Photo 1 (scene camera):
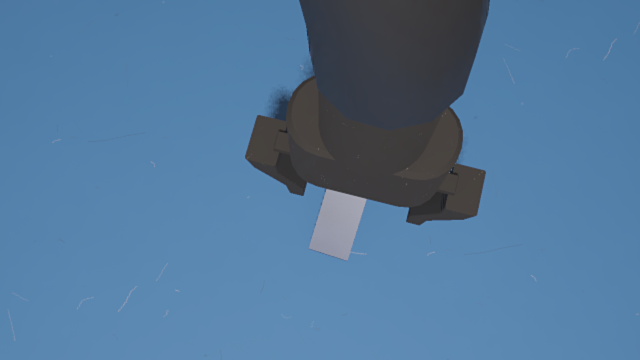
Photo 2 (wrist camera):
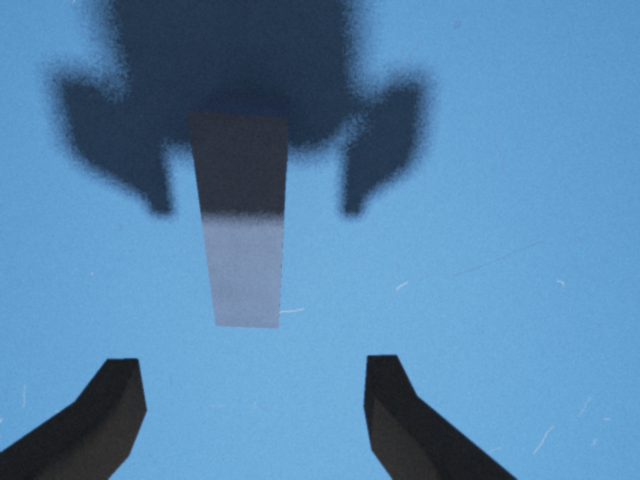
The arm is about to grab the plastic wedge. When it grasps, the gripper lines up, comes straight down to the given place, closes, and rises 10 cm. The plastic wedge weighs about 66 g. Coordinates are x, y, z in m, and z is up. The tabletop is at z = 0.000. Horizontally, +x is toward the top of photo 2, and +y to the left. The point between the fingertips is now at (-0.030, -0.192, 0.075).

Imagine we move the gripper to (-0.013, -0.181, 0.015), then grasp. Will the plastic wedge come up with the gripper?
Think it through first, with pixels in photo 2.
Open fingertips: (152, 244) and (317, 244)
Their height above the table: 0.015 m
Way in: clear.
The fingers overlap it by 0.013 m from their tips.
Width at the pads: 0.030 m
Once gripped, the pads press on it head-on.
Weight: about 66 g
Center of mass: (246, 199), 0.018 m horizontally from the middle of where it's gripped
The pads can hold that.
Answer: Yes
